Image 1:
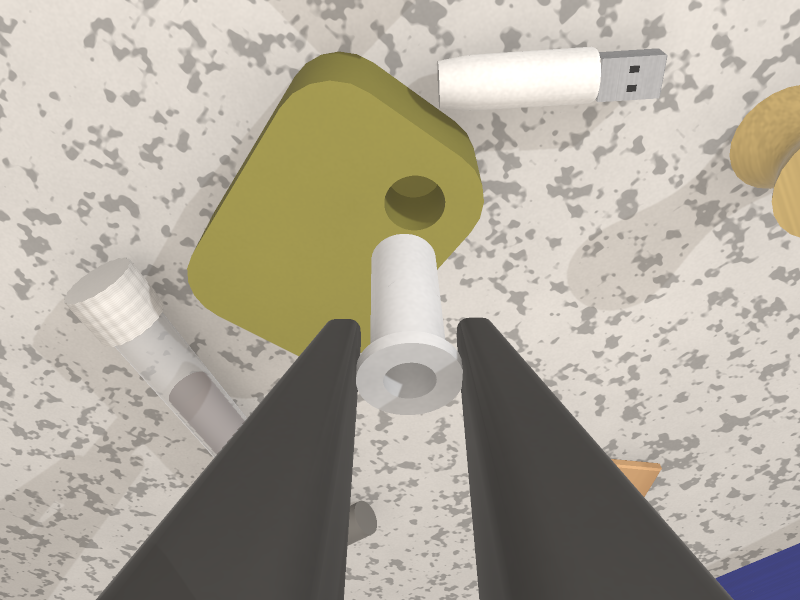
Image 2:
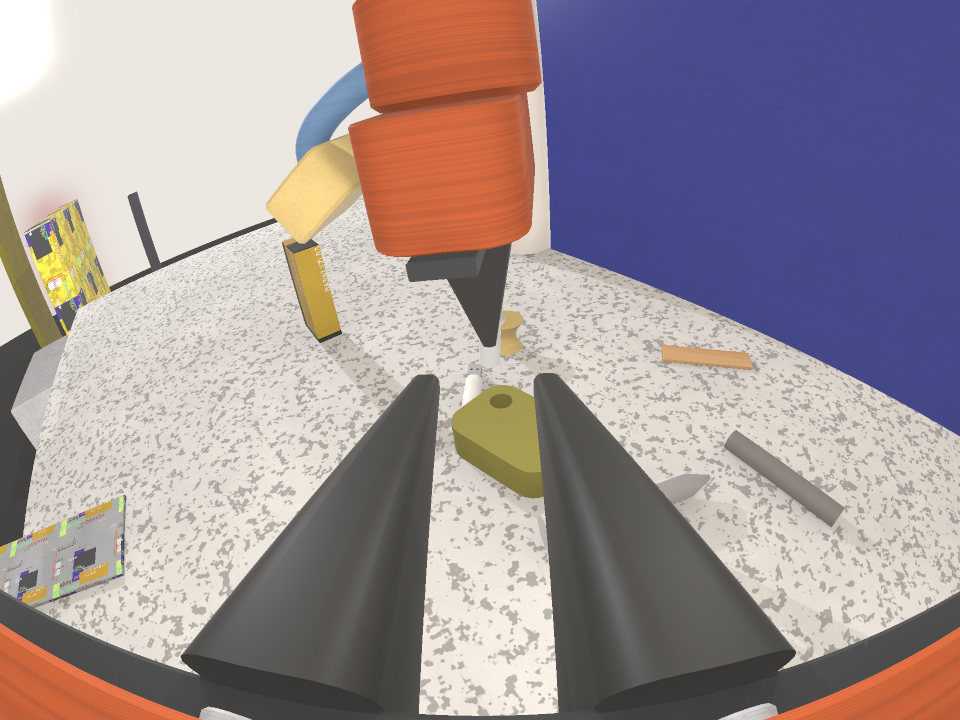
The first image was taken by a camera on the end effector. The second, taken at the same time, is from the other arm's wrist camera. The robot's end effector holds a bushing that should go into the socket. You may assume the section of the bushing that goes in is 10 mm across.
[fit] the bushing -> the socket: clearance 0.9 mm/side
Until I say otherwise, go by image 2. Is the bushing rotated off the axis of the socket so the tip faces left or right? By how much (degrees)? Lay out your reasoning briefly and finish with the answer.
Tip at (489, 361)
10 mm back along its center line: (489, 344)
If it were straight, that would be at (488, 344)
The difference has a component of 1.8 px right
At about 2.14 px/mm, that's 1.8 / 2.14 = 0.8 mm
Its tail end leans asin(0.8 / 10) = 5° that way, so its tip points left
Final answer: left, 5°

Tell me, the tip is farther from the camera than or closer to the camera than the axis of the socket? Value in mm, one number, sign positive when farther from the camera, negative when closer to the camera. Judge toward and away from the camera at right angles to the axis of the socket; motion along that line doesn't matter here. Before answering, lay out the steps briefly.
Image 2: tip at (489, 361), socket at (501, 400)
Image 1: tip at (403, 260), socket at (414, 203)
Let g be the gap along the axis, d the offset away from image 2's camera, and s the offset to the right in image 2
s ≈ -4.2 mm
In image 2 it looks 19.1 mm out along the axis: 0.76 g + 0.64 d + 0.01 s = 19.1
In image 1 it looks -2.0 mm across the axis (right is positive): 0.99 d + 0.12 s = -2.0
Solving: g = 26.5 mm, d = -1.5 mm
Final answer: -1.5

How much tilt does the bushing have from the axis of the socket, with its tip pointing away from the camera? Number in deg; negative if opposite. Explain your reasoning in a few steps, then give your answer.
Tip at (489, 361)
10 mm back along its center line: (489, 344)
If it were straight, that would be at (488, 344)
The difference has a component of 0.2 px farther from the camera
At about 1.16 px/mm, that's 0.2 / 1.16 = 0.2 mm
Its tail end leans asin(0.2 / 10) = 1° that way, so its tip points closer to the camera
Final answer: -1

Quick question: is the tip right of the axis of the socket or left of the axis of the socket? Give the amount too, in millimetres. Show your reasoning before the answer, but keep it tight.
Tip at (489, 361), socket at (501, 400)
Gap along the axis ≈ 26.3 mm
Pushed straight in, it lands at (493, 403)
Its miss has a component of 8.2 px left
Scale that way ≈ 1.94 px/mm
Offset = 8.2 / 1.94 = 4.2 mm
Final answer: left, 4.2 mm
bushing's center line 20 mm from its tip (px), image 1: (408, 353)
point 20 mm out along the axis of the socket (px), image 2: (498, 369)
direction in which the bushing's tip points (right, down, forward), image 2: [0.00, 0.83, 0.56]
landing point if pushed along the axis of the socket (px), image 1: (403, 185)

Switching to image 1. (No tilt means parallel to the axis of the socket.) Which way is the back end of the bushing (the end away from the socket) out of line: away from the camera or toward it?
Away from the camera

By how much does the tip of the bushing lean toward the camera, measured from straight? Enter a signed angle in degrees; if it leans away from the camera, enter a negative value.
5°
